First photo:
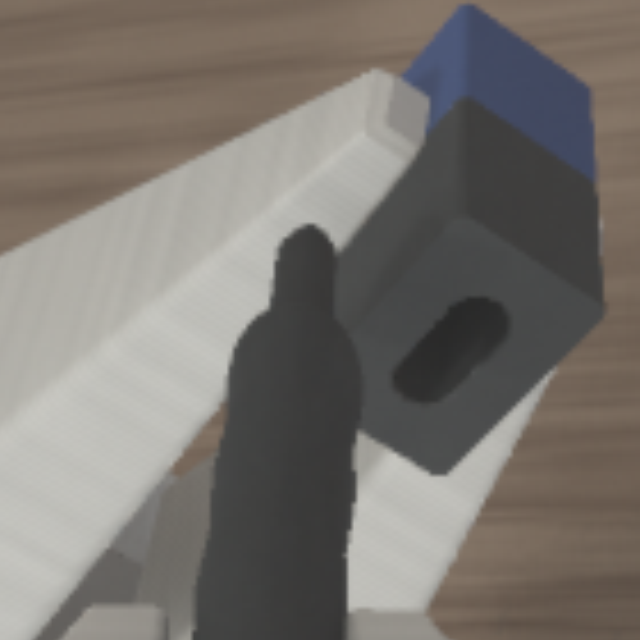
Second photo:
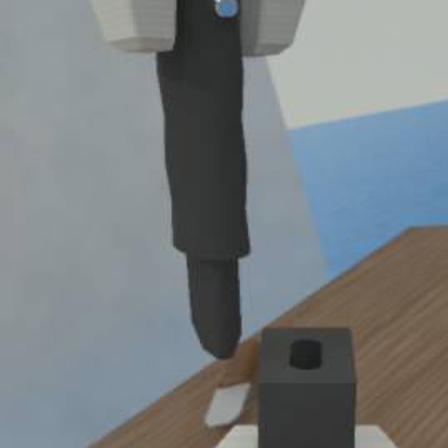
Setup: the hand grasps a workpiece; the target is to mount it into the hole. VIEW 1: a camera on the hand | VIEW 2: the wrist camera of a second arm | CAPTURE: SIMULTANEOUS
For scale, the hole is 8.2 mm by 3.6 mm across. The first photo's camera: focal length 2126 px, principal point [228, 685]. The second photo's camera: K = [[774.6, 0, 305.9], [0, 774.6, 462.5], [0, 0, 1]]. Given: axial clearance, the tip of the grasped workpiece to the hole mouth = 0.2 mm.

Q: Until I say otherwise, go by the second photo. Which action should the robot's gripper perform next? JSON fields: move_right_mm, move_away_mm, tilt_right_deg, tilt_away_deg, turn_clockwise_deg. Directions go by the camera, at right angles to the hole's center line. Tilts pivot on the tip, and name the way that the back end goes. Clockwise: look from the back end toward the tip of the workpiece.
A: {"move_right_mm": 9.7, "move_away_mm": -0.7, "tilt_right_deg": 0, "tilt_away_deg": 0, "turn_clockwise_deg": 34}

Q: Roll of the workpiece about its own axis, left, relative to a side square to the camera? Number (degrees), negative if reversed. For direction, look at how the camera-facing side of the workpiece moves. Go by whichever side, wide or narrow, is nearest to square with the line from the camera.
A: -27.1
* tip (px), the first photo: [309, 263]
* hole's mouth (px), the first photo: [450, 353]
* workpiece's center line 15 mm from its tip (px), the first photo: [290, 433]
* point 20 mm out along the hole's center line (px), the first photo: [444, 592]
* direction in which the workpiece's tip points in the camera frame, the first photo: [0.09, -0.70, 0.71]
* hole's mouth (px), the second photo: [306, 353]
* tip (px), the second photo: [217, 351]
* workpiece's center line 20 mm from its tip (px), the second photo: [205, 159]
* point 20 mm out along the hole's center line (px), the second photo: [306, 161]
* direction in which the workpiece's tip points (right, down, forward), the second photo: [0.00, 0.85, 0.53]
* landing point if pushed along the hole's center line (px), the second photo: [217, 352]
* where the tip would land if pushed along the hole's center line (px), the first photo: [309, 262]

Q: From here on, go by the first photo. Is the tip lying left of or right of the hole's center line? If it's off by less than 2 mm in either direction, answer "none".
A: left

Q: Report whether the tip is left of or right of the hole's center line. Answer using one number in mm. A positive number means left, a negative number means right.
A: 8
